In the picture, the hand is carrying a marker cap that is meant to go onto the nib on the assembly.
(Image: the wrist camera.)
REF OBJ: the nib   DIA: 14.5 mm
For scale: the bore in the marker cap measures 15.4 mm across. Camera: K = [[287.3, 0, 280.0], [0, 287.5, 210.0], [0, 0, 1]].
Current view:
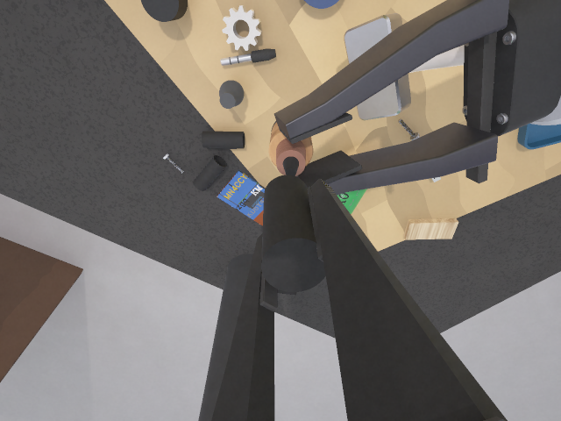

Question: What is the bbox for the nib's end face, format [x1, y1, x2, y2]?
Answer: [285, 168, 296, 177]
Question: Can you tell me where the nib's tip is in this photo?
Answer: [290, 173]
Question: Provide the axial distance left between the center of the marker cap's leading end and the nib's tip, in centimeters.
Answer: 1.17 cm
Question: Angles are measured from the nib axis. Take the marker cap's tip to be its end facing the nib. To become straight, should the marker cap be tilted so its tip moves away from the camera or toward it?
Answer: It should be tilted so its tip moves toward the camera.
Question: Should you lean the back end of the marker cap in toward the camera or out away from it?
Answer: away
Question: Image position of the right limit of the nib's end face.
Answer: [296, 173]
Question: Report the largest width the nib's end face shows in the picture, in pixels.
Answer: 10 px
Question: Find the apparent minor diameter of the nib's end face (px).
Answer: 9 px
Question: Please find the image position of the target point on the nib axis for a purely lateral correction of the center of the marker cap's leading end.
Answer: [290, 186]
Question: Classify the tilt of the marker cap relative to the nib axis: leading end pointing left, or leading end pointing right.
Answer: left
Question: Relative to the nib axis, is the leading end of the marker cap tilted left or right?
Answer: left
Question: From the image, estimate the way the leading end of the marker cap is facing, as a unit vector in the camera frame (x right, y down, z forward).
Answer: [-0.04, -0.47, 0.88]
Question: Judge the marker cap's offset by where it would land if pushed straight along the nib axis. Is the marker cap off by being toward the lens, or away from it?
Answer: Away from the lens, 4.1 mm.
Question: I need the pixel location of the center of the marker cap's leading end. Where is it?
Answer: [286, 195]
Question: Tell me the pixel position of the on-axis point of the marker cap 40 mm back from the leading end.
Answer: [294, 258]
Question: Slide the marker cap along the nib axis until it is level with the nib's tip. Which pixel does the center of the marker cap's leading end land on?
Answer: [286, 181]
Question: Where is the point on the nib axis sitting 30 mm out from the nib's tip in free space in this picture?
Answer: [290, 213]
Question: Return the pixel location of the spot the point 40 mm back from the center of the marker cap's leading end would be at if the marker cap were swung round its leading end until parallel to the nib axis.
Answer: [284, 269]
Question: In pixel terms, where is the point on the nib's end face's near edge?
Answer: [291, 168]
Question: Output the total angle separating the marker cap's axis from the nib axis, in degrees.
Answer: 7°
